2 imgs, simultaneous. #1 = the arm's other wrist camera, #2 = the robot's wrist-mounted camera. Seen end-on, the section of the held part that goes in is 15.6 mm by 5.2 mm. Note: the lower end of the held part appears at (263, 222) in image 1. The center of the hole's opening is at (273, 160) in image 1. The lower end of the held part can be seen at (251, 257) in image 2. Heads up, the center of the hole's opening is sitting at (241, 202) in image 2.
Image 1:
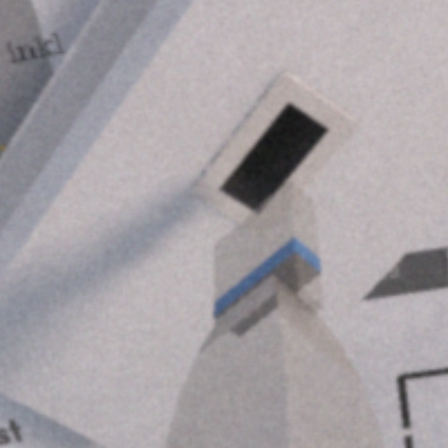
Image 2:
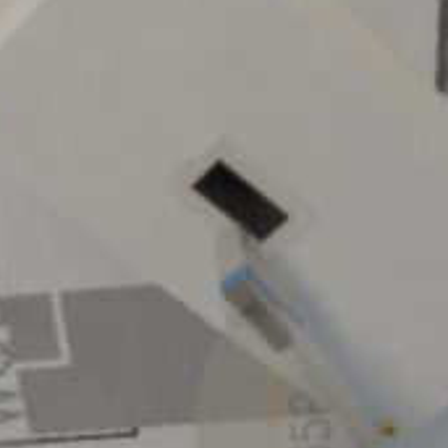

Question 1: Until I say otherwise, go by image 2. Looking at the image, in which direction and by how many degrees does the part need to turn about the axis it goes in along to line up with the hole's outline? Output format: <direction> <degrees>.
counterclockwise 9
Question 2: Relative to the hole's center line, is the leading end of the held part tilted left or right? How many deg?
left, 3°
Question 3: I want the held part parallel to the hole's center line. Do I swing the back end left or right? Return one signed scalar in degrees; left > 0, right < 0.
3
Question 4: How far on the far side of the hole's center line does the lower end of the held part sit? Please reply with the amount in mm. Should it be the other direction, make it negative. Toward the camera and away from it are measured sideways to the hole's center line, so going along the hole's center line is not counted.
1.7
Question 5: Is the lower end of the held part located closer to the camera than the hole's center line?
no
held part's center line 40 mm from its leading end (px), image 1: (270, 404)
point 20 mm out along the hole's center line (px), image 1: (274, 229)
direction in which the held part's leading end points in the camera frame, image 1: [0.02, -0.72, 0.69]
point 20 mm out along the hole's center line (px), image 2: (247, 260)
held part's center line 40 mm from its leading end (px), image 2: (282, 404)
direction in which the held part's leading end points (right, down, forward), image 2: [-0.10, -0.67, 0.73]
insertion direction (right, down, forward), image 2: [-0.05, -0.68, 0.73]
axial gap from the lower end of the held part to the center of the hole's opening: 16.5 mm
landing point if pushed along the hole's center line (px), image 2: (245, 209)
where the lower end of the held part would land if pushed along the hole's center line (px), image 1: (263, 166)
